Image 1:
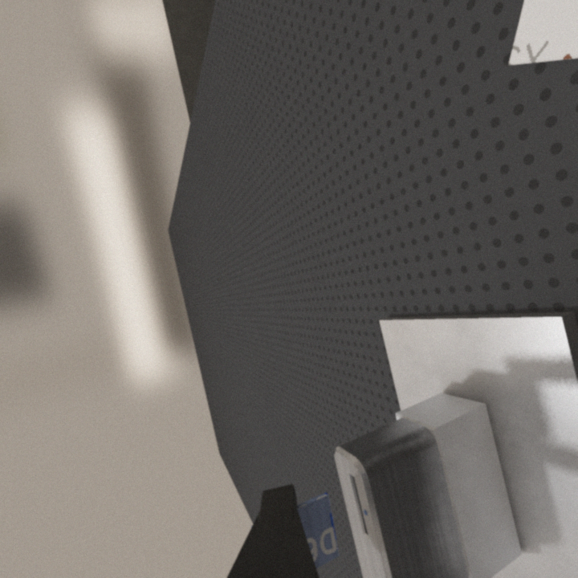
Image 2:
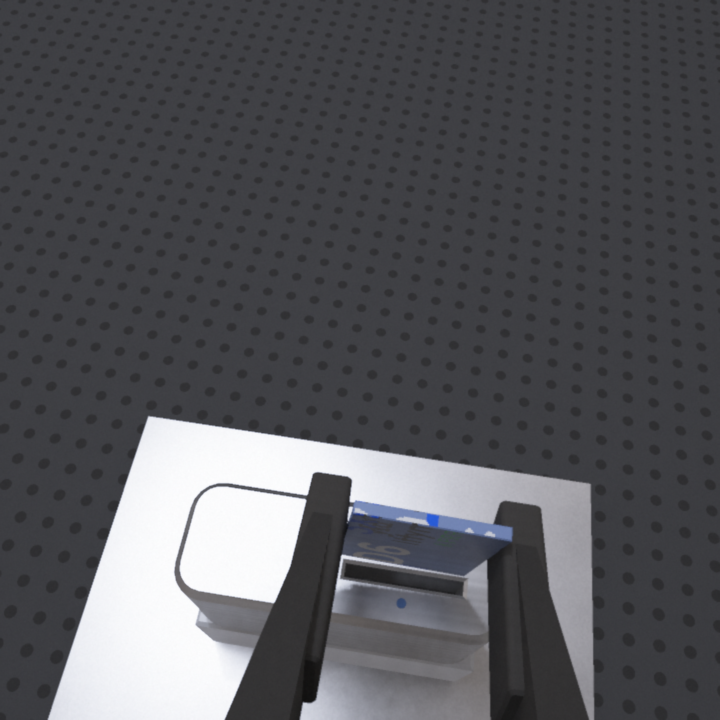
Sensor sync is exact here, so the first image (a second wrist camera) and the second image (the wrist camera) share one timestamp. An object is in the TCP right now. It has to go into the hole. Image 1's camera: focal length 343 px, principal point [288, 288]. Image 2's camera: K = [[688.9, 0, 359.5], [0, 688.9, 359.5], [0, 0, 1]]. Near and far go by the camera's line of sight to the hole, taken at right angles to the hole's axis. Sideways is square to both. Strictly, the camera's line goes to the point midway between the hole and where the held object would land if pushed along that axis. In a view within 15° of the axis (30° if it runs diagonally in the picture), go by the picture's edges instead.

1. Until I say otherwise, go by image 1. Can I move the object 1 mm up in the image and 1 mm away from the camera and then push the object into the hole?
Not yet. That move goes the wrong way. Swing the object's tail end 4.1° away from the camera, pivoting on its leading end. Move the object 1 mm up in the image and 1 mm toward the camera. Then slide it straight in.
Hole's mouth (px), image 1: [359, 506]
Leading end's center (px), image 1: [332, 523]
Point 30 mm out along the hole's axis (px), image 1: [293, 541]
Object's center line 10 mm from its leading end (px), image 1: [310, 534]
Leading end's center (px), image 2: [402, 560]
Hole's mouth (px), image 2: [404, 578]
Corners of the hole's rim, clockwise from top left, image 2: [345, 562], [464, 581], [463, 595], [343, 576]
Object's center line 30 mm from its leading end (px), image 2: [431, 523]
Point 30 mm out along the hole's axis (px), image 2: [419, 540]
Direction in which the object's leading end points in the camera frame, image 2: [-0.09, 0.44, 0.89]
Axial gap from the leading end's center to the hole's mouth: 13 mm
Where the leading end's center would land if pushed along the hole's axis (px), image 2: [396, 574]
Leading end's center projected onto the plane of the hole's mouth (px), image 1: [359, 509]

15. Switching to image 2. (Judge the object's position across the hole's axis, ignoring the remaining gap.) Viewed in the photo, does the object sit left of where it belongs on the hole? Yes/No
Yes

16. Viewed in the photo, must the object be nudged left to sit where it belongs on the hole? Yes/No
No
